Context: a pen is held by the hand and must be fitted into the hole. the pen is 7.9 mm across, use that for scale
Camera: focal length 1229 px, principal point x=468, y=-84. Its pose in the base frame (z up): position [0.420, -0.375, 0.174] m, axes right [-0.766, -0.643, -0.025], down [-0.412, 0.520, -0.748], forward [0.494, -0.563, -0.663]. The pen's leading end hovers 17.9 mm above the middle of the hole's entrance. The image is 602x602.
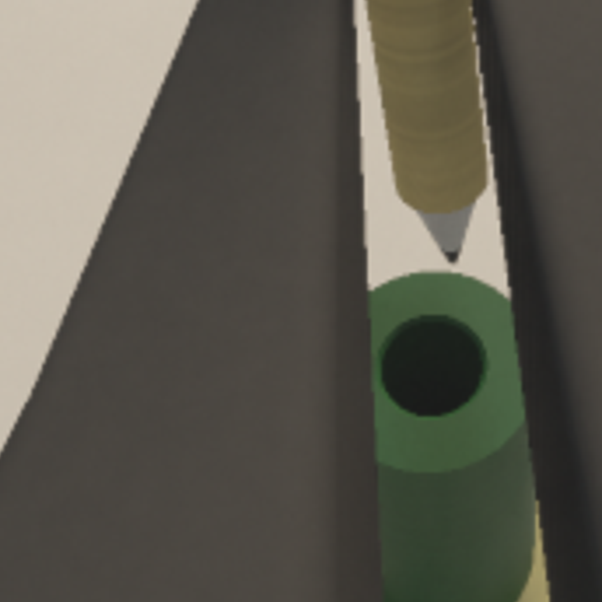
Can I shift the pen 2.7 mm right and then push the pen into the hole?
Not yet. That move goes the wrong way. Tilt the pen's upper end 3° right and 9° towards the camera, pivoting on its lower end. Shift the pen 2.7 mm left. Then slide it straight in.
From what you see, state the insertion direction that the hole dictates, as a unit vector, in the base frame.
[0.00, 0.00, -1.00]
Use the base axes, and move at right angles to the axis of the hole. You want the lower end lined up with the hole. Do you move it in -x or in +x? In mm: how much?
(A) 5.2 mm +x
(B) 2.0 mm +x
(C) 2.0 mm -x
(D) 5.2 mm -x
B
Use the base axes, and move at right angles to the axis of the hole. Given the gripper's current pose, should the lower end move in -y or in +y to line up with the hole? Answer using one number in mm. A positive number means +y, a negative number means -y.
1.8
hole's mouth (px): x=431, y=365
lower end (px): x=452, y=261
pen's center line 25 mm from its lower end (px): x=423, y=39
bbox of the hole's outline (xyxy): [380, 318, 482, 414]
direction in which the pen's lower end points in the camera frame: [0.08, 0.84, 0.54]
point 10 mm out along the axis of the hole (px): x=426, y=310
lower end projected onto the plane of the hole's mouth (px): x=458, y=363
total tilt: 9°
